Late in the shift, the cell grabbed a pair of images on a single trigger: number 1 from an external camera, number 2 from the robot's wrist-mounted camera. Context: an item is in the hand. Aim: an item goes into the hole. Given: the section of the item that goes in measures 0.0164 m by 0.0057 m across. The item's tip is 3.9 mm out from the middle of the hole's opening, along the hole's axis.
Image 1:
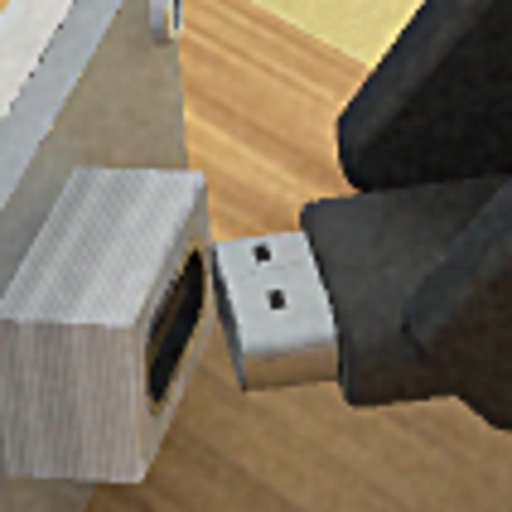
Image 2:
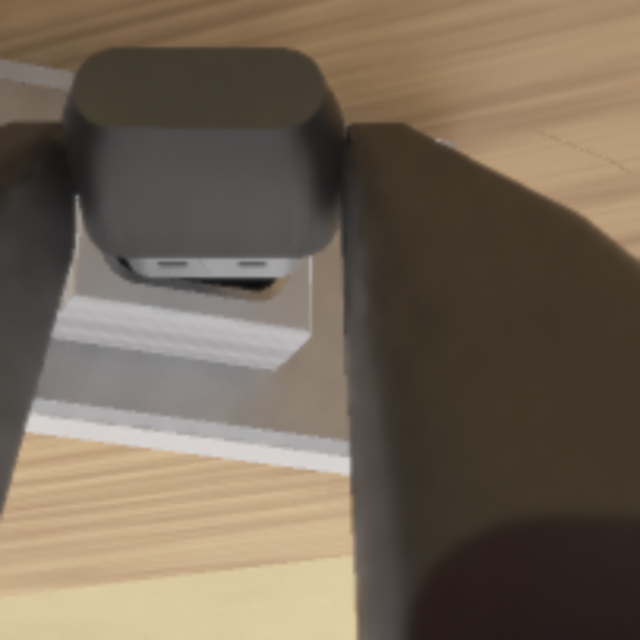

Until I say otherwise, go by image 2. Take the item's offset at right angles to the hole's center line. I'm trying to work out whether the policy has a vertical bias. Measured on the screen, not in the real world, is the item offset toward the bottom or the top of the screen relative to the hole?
Bottom
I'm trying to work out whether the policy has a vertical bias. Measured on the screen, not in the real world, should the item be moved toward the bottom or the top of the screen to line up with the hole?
Top
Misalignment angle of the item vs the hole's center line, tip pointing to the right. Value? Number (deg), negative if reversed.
+21
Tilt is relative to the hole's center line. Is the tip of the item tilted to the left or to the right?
The tip is tilted to the right.
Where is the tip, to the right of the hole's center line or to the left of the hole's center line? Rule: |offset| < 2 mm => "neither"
neither
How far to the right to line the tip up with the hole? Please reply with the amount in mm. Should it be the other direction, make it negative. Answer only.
-1
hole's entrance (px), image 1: (176, 324)
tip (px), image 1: (225, 316)
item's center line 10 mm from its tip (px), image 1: (360, 298)
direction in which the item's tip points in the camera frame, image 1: [-0.99, 0.13, -0.06]
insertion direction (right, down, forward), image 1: [-0.96, -0.04, 0.27]
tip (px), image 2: (214, 249)
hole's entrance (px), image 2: (196, 252)
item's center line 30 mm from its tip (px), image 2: (199, 101)
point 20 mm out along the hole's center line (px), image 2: (268, 166)
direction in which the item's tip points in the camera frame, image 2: [0.04, 0.52, 0.85]
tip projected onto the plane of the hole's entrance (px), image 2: (201, 265)
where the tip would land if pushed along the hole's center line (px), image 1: (173, 313)
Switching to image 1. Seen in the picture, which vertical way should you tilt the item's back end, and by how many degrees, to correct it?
Down, 11°
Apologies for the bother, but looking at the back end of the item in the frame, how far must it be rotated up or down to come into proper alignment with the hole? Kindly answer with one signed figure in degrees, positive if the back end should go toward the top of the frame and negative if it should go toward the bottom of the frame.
-11°
